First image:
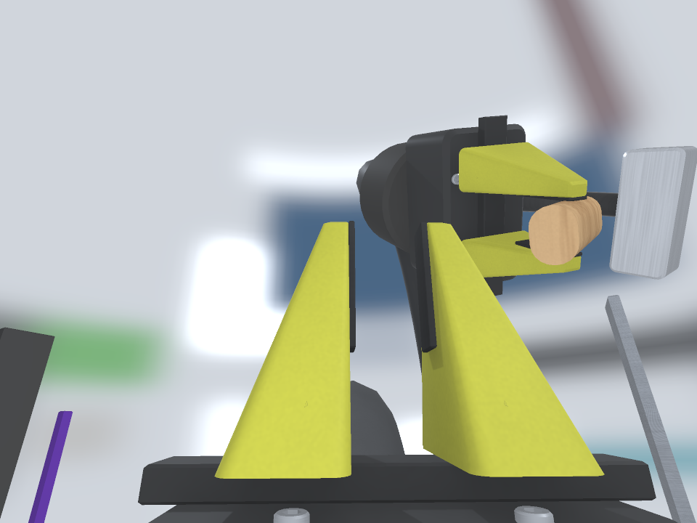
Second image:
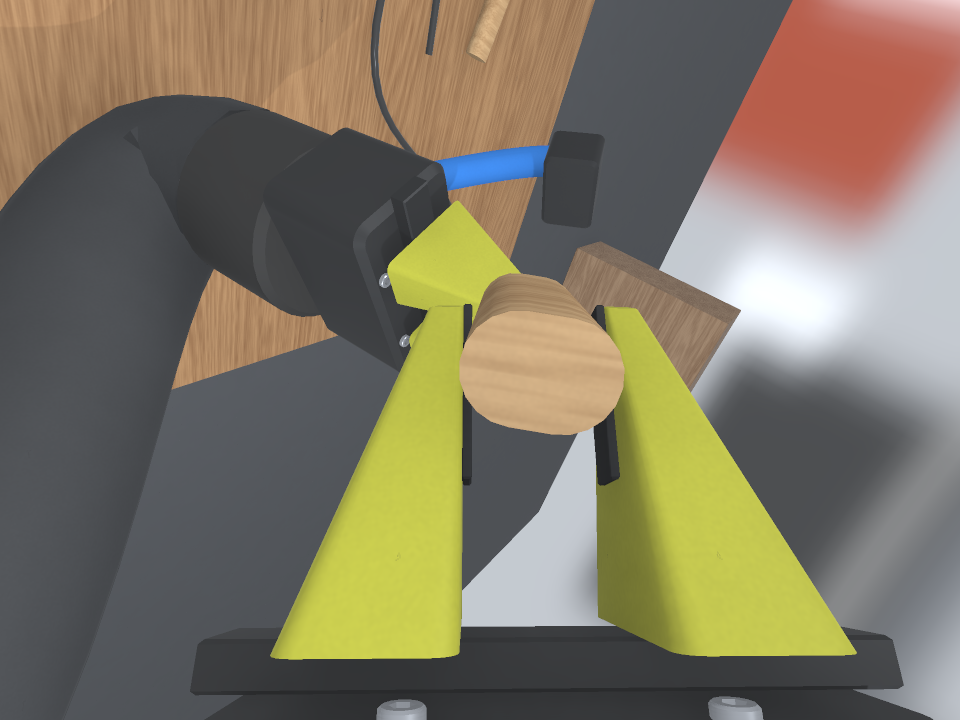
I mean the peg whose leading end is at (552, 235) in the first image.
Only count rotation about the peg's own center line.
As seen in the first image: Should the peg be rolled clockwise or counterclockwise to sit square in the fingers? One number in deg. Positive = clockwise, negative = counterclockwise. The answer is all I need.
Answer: 8
